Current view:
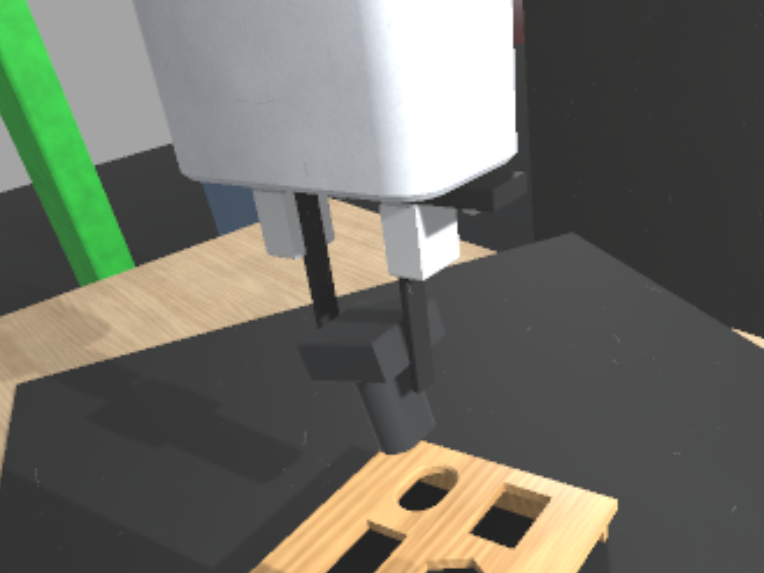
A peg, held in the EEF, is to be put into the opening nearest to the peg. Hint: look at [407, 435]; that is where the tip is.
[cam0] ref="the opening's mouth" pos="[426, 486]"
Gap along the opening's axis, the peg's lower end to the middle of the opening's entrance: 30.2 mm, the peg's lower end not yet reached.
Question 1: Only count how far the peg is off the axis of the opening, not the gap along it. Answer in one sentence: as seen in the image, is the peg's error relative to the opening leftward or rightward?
Its error is leftward.
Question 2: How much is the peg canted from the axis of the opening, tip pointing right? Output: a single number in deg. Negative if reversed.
+8
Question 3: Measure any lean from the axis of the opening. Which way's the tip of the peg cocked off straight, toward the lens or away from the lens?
Toward
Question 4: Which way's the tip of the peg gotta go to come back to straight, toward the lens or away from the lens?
Away
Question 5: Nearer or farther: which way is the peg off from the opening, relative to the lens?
Nearer
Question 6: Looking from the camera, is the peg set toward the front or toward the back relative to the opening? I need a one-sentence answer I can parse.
It is set toward the front.
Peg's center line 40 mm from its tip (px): [373, 343]
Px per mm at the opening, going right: 2.4
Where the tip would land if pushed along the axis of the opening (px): [419, 494]
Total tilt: 11 deg
